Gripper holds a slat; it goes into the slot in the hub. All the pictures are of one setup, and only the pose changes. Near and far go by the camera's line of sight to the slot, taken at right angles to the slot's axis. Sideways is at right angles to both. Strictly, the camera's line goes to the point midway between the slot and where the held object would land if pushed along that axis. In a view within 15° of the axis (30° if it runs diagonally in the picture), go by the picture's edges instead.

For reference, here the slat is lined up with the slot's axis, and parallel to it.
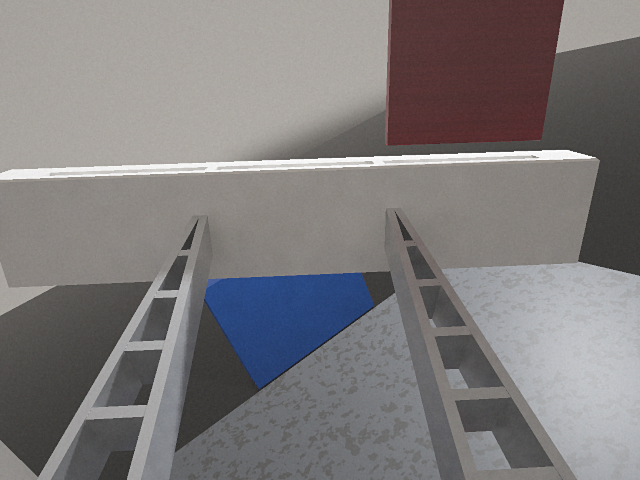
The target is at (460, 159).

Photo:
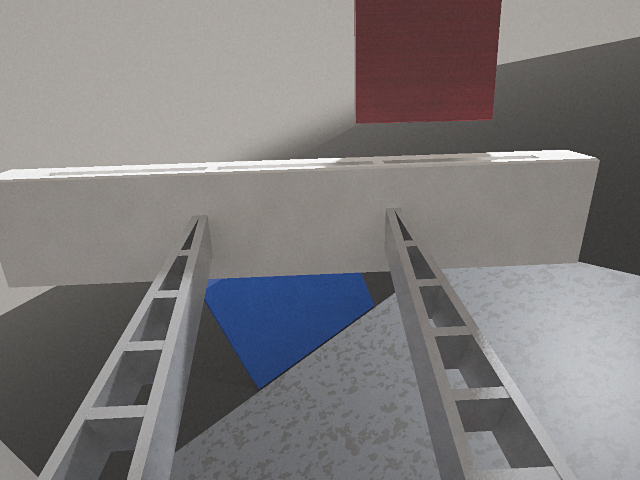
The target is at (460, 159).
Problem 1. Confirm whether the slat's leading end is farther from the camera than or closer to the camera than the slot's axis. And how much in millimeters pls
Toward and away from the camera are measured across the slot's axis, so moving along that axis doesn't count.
19.8 mm farther

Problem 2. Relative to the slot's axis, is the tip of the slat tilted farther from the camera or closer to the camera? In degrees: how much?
6.2° closer

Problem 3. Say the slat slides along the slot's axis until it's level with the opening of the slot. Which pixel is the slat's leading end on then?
(421, 150)

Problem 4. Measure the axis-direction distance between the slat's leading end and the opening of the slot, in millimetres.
11.3

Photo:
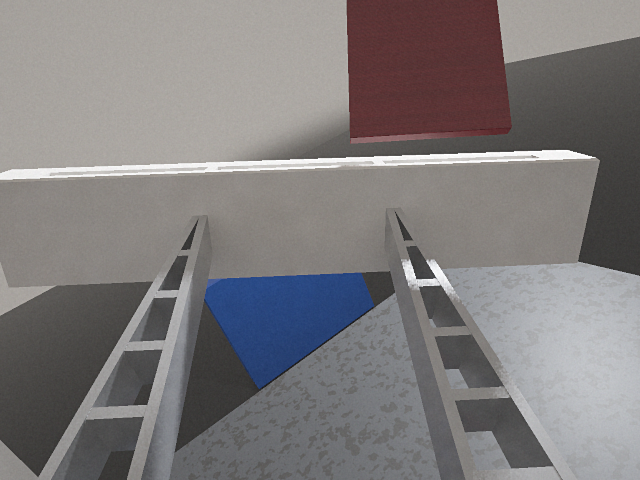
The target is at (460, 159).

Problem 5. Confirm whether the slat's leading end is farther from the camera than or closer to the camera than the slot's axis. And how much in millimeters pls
5.1 mm closer

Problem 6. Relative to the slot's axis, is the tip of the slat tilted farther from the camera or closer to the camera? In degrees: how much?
33.5° closer

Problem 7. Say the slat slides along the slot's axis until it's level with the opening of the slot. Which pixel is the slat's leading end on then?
(426, 161)

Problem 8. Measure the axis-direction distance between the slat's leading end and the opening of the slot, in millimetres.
8.8

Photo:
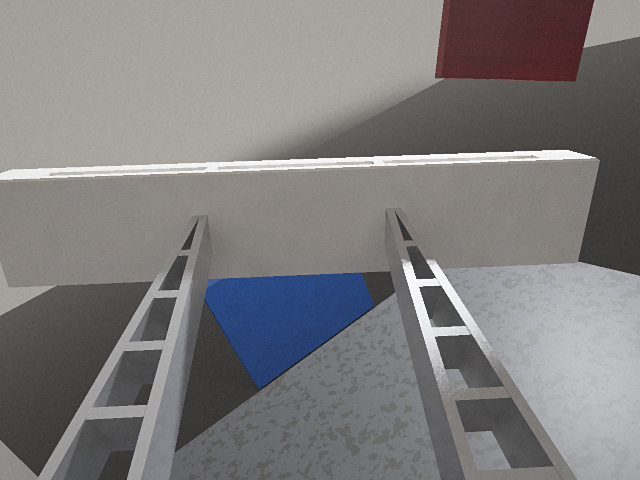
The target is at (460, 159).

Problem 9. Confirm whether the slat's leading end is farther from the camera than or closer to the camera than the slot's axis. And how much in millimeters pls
16.5 mm farther

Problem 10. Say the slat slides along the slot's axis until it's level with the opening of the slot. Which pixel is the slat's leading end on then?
(497, 153)

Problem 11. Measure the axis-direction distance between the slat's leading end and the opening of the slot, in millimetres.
26.2

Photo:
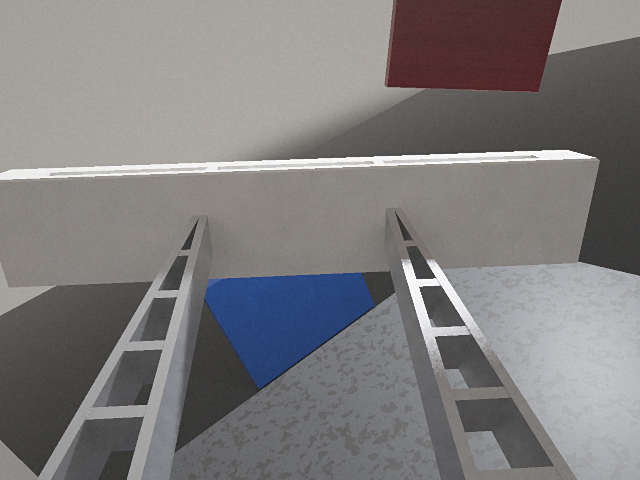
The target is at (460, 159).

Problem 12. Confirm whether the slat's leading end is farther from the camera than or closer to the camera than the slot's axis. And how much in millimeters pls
6.1 mm farther

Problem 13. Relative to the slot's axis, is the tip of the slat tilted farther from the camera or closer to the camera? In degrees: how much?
3.5° farther

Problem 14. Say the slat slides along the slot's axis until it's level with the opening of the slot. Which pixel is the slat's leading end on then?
(455, 156)

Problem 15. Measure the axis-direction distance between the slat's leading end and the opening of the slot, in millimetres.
23.7
